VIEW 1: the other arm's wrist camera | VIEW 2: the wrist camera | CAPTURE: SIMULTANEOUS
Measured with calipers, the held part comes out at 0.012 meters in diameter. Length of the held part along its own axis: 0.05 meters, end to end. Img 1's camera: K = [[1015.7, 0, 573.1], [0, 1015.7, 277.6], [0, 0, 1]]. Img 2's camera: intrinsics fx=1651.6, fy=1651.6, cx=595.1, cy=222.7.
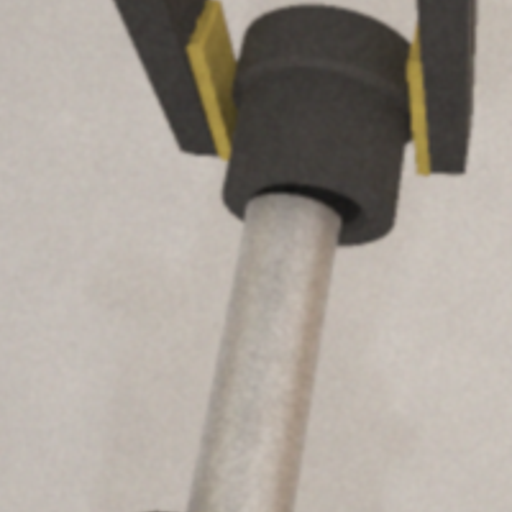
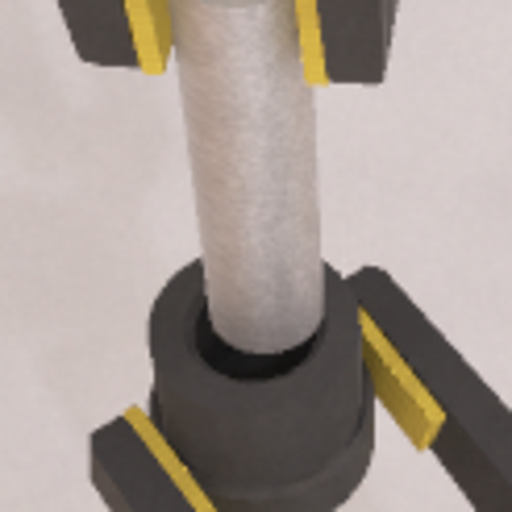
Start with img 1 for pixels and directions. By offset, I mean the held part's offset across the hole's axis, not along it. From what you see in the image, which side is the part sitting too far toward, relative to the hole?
The left
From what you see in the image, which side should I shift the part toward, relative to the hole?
The right
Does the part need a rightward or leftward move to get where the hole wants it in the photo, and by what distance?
Rightward, 1.8 mm
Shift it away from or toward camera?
Toward
